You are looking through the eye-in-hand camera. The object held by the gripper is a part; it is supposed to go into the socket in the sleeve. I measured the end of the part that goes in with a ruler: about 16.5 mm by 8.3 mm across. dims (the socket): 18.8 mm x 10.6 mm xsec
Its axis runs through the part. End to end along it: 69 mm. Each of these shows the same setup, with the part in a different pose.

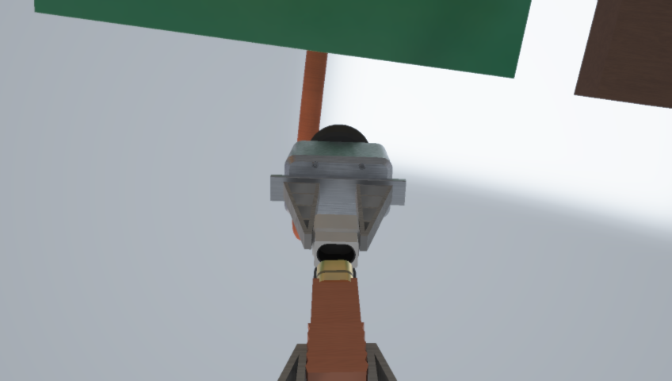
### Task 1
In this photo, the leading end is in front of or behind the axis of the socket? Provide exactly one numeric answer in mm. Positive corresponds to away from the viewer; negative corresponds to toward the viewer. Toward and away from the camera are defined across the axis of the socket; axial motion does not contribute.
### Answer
-4.8
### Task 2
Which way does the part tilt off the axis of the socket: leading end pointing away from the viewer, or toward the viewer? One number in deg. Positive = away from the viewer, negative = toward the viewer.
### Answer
-9
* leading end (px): [334, 267]
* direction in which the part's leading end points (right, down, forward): [-0.01, -0.43, 0.90]
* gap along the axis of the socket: 25.1 mm

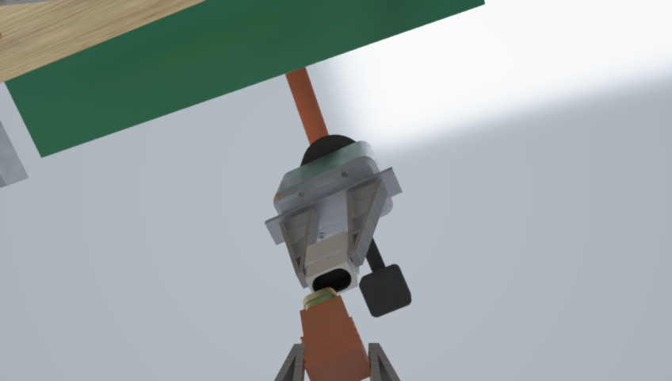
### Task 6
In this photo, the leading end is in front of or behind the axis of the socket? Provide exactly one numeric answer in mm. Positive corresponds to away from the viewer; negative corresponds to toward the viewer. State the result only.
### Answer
+2.8
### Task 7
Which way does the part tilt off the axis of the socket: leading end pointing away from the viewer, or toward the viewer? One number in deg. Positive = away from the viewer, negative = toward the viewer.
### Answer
+9
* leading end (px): [319, 298]
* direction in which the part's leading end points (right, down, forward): [-0.13, -0.14, 0.98]
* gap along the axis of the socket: 11.3 mm

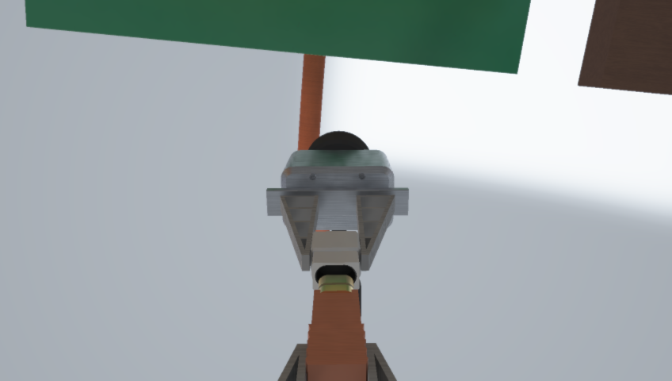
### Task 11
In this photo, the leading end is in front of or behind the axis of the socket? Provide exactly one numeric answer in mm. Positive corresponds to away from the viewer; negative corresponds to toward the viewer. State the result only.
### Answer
0.0
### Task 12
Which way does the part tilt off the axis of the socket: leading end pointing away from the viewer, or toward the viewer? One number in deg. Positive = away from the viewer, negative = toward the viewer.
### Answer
0
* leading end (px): [335, 282]
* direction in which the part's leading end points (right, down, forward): [0.00, -0.28, 0.96]
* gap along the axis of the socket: 6.4 mm

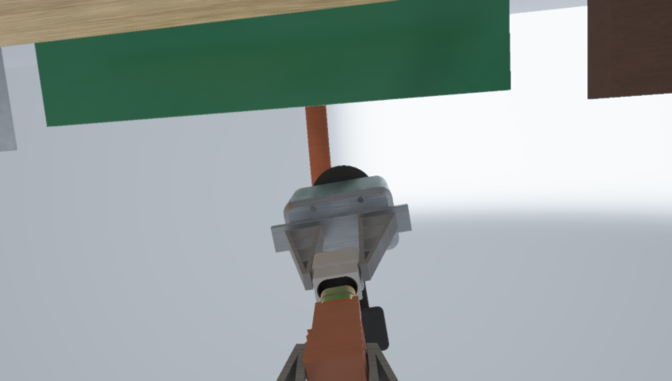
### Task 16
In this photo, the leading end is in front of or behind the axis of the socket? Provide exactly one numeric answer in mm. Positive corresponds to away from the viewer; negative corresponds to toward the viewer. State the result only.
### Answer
-0.6
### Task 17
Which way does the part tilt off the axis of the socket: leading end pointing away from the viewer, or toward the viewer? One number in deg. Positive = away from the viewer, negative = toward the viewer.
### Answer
0
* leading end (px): [338, 294]
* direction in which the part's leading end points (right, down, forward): [0.01, -0.17, 0.99]
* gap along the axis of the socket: 8.3 mm

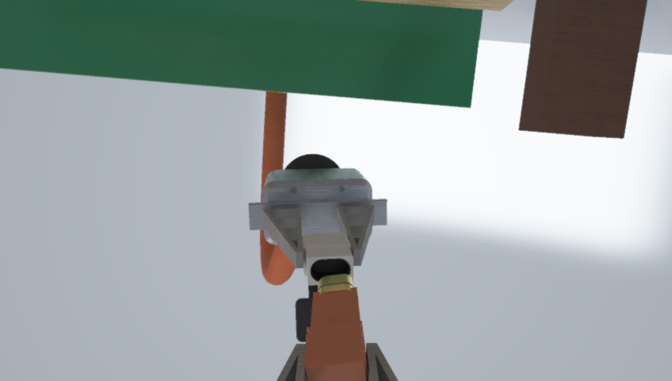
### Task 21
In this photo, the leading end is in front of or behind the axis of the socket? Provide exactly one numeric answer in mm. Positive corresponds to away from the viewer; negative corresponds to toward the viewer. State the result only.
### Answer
+1.6
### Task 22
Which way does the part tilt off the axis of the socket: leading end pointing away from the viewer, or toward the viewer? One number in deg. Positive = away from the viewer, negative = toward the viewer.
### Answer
-4
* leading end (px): [335, 282]
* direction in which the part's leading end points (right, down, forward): [0.00, -0.28, 0.96]
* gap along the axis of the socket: 12.9 mm

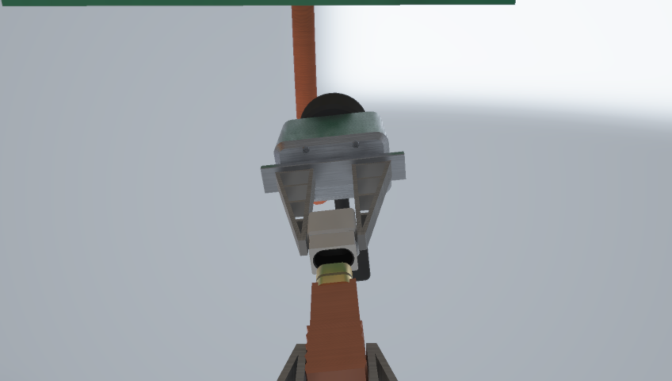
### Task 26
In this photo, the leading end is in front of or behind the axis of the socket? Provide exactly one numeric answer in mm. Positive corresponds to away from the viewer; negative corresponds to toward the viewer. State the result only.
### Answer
-0.2
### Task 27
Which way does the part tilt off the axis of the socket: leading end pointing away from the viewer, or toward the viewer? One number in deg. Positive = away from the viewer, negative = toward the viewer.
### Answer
0
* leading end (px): [334, 270]
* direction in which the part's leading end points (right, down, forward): [-0.02, -0.40, 0.92]
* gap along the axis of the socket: 9.8 mm
